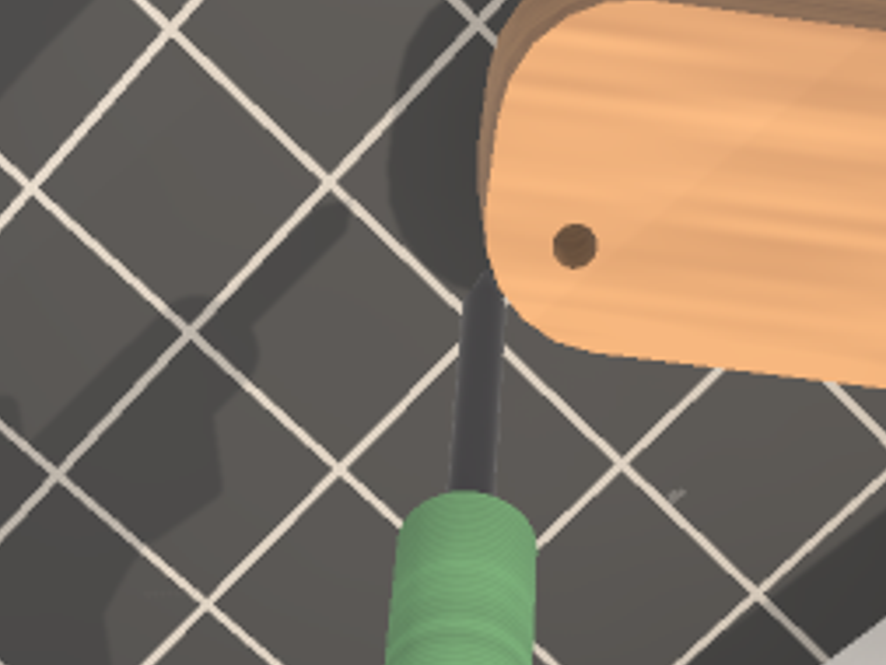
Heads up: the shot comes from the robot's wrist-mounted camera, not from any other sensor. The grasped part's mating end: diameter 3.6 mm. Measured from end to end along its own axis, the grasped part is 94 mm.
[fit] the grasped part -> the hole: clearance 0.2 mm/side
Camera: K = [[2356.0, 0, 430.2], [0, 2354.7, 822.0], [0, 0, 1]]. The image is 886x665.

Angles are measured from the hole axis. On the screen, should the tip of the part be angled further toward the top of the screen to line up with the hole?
No
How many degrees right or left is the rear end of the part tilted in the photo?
4° left.
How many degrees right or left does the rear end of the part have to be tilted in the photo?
4° right.
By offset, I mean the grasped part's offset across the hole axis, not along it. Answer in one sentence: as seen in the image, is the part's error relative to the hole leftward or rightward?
Its error is leftward.
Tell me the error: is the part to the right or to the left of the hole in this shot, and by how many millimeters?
To the left, 7.9 millimeters
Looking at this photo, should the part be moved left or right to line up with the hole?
It should be moved right.
